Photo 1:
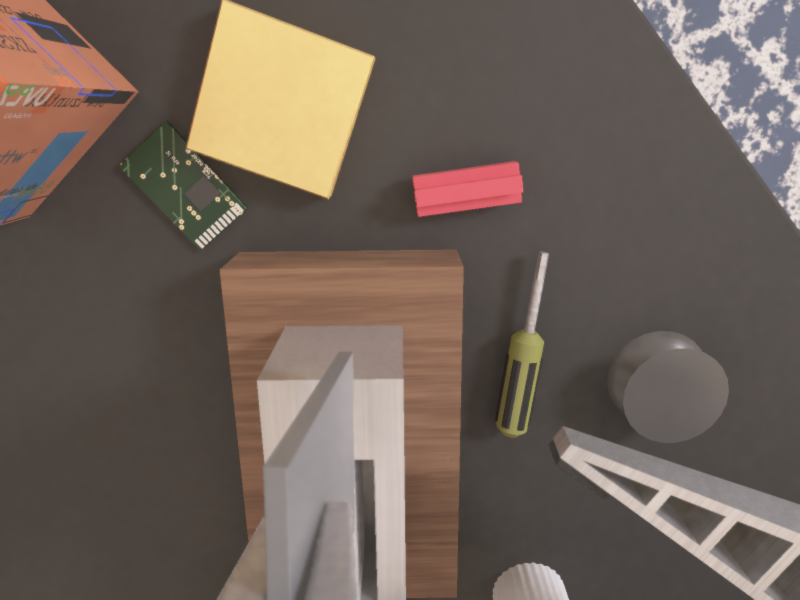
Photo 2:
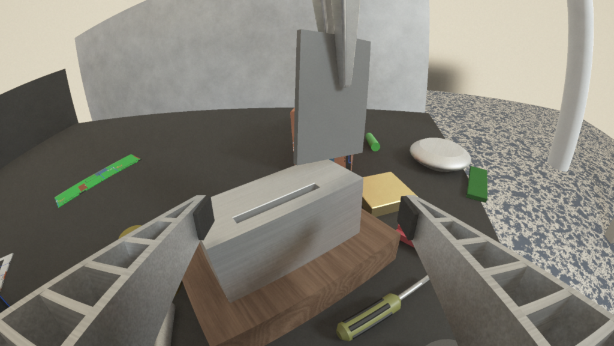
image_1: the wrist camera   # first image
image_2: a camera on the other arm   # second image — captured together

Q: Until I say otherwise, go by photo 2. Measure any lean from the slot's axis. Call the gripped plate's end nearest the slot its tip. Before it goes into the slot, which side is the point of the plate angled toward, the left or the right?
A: It's angled toward the left.

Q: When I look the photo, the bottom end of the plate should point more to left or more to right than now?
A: right

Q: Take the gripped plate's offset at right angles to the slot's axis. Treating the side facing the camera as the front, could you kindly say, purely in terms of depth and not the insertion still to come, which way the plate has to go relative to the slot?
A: Toward the front

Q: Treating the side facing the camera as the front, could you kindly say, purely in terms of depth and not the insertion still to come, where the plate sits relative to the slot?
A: Behind it

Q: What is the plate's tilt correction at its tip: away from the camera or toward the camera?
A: The tip needs 7° away from the camera.

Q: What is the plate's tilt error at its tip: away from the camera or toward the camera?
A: The tip is off by 7° toward the camera.

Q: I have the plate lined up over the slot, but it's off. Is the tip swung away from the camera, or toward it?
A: Toward the camera.

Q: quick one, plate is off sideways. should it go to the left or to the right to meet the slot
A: to the left

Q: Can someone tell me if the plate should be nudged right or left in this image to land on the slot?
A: It should be nudged left.

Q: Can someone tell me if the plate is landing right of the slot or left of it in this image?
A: It's landing right of it.
